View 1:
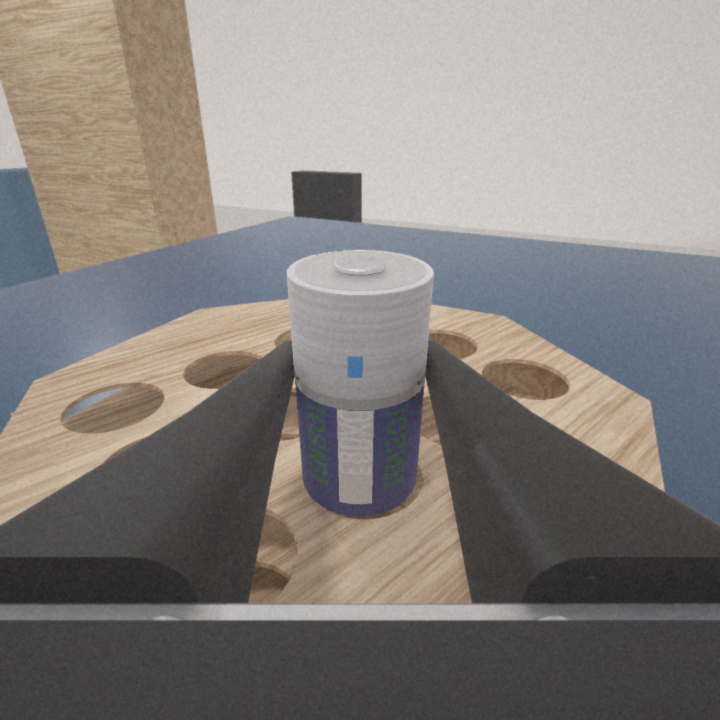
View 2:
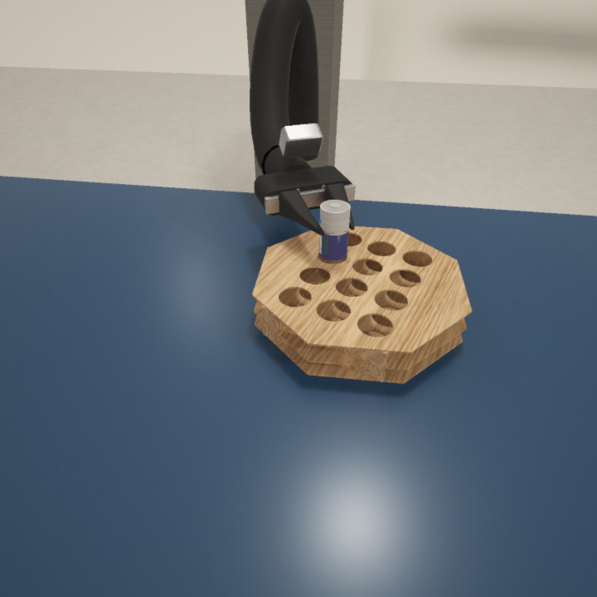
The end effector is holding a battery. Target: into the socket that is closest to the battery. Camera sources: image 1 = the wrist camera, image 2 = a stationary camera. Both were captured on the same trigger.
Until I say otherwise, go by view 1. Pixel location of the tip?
(359, 473)

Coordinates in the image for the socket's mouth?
(364, 474)

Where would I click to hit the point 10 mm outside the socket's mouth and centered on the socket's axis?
(364, 447)

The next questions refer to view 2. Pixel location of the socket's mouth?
(332, 256)

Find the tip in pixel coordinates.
(333, 253)

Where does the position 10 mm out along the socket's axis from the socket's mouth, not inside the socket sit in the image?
(332, 248)

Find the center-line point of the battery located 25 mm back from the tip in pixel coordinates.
(333, 235)

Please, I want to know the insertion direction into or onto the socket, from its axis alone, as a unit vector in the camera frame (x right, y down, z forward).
[0.00, 0.78, 0.62]

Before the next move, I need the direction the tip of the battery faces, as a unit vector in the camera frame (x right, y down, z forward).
[0.01, 0.80, 0.60]

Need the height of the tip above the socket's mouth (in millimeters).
1.8

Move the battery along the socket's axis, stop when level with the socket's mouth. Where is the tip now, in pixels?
(332, 255)

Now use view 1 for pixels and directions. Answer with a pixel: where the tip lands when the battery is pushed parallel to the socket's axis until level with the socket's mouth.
(359, 478)

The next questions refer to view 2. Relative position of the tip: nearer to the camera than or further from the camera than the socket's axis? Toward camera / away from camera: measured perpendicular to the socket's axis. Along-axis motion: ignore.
further

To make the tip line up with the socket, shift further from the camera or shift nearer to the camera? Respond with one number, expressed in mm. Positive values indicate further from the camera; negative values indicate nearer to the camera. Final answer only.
-1.9

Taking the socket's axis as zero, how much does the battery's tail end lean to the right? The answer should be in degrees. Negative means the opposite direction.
-1

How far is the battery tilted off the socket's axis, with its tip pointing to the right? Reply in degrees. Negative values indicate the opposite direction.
1
